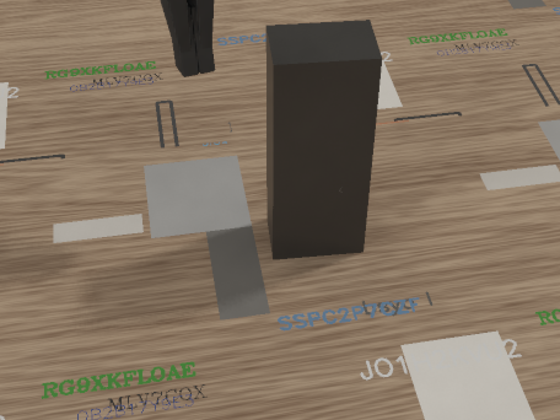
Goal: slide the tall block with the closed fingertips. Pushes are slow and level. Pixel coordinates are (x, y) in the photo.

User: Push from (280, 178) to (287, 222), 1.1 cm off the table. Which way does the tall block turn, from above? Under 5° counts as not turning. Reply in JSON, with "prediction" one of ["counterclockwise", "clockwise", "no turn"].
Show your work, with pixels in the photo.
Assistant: In the photo, it goes mostly down.
The center of mass is at (318, 147). Projected to the push's height, it's at (315, 219).
The push's line passes left of the center of mass.
Pushing down, left of the center of mass, turns it counterclockwise.
Answer: {"prediction": "counterclockwise"}
